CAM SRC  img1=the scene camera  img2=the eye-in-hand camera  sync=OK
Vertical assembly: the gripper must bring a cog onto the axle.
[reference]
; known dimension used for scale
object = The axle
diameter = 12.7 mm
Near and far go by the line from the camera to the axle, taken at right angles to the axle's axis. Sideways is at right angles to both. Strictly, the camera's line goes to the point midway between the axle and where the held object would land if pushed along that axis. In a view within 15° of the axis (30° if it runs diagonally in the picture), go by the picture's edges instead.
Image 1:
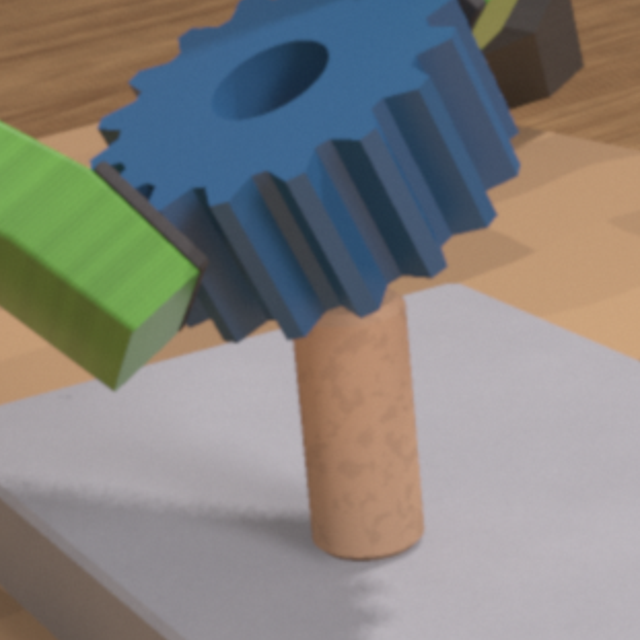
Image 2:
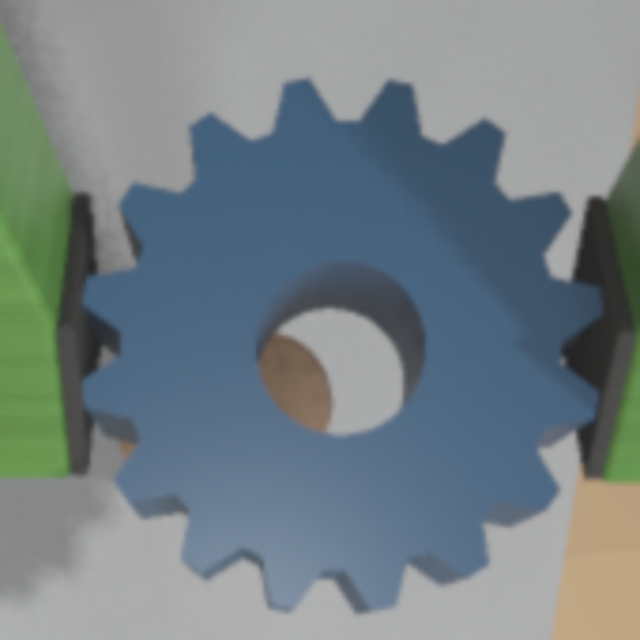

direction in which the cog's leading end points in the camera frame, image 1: [0.41, 0.76, 0.50]
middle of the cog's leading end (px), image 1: [340, 210]
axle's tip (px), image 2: [279, 398]
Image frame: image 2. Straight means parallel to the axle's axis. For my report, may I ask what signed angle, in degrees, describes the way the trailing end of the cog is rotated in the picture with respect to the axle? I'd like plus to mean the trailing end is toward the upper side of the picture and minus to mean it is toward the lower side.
+8°
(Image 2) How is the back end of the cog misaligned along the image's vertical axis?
Tilted up
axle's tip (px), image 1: [346, 298]
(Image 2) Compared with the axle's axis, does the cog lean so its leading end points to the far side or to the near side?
far side
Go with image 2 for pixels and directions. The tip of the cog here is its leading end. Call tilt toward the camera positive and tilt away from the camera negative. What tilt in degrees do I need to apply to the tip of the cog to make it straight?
+24°
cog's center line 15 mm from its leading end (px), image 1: [281, 101]
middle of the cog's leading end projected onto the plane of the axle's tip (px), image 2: [279, 400]
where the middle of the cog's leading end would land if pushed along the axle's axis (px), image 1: [348, 298]
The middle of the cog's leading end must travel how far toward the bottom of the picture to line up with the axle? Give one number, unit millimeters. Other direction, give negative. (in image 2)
-0.2
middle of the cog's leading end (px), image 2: [329, 385]
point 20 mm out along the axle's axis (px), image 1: [330, 121]
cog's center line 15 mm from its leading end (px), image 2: [338, 354]
